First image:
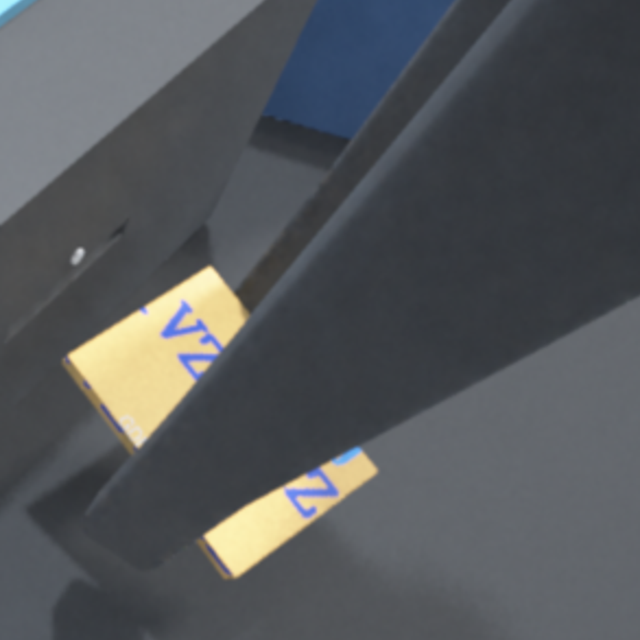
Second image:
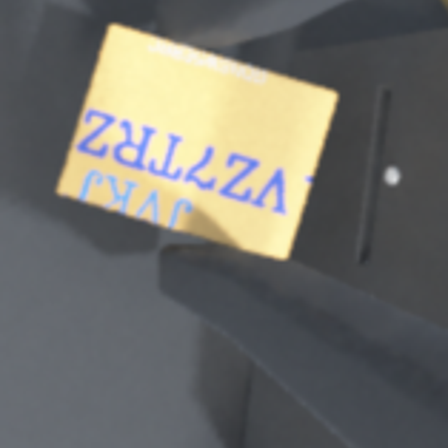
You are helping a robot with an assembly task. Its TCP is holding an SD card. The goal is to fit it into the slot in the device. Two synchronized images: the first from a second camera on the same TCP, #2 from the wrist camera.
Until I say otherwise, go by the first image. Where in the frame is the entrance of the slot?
(68, 279)
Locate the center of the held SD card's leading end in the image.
(136, 313)
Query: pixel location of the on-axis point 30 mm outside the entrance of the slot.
(283, 413)
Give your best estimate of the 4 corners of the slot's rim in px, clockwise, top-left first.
(10, 328), (127, 220), (122, 234), (7, 340)
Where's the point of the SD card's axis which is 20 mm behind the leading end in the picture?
(238, 442)
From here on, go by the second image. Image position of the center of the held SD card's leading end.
(309, 178)
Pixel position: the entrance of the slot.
(373, 175)
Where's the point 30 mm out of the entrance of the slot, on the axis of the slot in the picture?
(173, 147)
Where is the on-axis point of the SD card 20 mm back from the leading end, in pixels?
(167, 134)
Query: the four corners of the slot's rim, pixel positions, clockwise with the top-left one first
(379, 87), (390, 86), (367, 263), (356, 261)
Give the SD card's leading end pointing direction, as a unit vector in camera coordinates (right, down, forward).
[0.95, 0.30, -0.04]
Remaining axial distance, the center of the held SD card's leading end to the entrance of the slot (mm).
9.4 mm
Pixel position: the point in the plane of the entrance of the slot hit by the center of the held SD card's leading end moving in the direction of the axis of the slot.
(369, 186)
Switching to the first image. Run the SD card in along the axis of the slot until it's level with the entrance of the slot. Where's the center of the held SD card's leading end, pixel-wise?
(75, 275)
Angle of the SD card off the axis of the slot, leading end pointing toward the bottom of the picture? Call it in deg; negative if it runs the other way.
-19
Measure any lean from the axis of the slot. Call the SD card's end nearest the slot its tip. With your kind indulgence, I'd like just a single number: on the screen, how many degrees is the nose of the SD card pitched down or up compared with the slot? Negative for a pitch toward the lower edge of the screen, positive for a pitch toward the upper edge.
+19°
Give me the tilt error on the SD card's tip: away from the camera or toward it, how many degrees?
Toward the camera, 6°
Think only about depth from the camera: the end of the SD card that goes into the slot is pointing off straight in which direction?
Toward the camera
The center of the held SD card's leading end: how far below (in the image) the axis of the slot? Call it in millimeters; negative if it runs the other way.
-0.9
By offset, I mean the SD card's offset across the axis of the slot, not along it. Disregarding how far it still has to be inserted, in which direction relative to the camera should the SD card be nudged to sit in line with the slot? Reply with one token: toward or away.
toward
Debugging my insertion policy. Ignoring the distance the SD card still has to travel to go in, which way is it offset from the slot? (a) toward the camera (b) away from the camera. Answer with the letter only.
b
